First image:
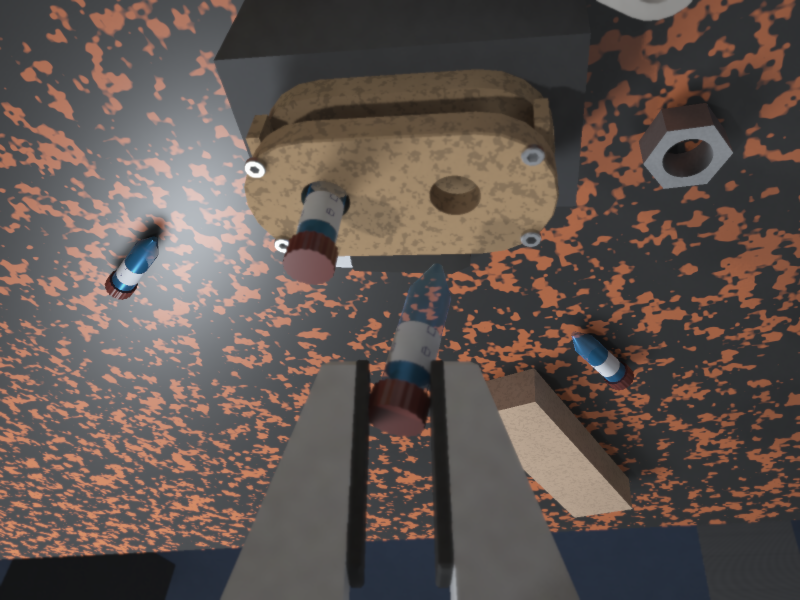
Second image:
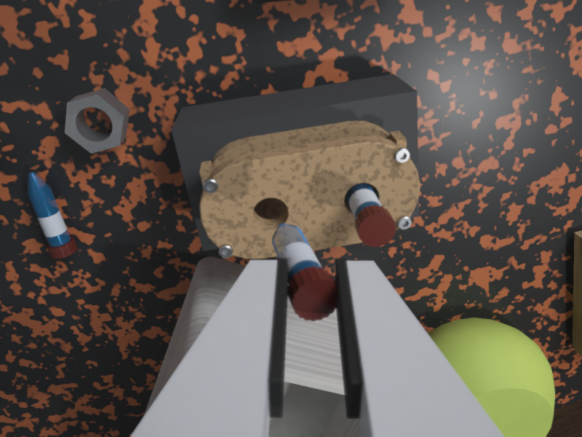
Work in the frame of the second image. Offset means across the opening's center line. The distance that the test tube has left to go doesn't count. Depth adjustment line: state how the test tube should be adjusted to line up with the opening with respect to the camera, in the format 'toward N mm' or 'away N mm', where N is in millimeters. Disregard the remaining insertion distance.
away 4.1 mm
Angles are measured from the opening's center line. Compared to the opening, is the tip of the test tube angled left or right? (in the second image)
Left.
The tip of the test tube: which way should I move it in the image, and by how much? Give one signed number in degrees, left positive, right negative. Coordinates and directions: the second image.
-8°
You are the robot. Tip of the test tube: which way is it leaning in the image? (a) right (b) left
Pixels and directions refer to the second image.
b
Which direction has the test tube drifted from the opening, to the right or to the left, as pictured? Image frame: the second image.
It has drifted to the right.
